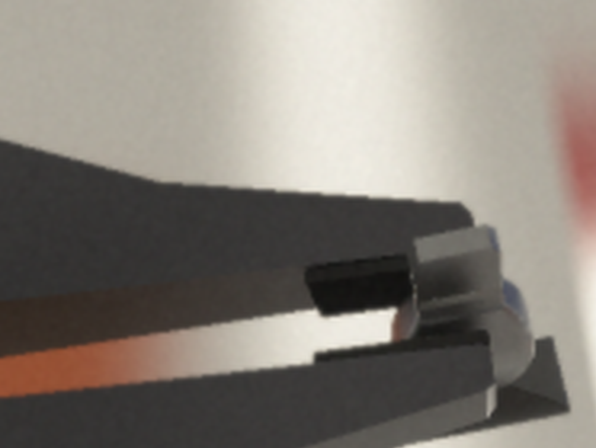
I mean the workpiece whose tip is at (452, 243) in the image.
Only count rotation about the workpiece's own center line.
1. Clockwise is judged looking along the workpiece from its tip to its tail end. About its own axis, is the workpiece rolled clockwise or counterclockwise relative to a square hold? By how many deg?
5° counterclockwise
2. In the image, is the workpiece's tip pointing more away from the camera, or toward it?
Toward
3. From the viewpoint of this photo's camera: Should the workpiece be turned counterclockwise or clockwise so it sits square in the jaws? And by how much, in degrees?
5° clockwise
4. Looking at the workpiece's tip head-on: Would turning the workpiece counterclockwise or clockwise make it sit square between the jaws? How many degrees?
5° clockwise
